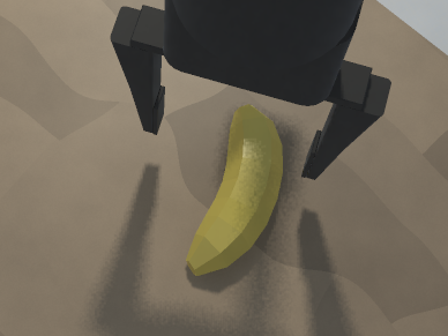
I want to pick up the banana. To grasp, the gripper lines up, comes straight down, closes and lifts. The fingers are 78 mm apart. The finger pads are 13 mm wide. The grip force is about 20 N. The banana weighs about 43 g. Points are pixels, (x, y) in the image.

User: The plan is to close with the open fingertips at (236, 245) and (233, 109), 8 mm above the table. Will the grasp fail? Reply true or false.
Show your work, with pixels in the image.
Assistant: Way in: a finger hits the banana at (235, 238).
Answer: true
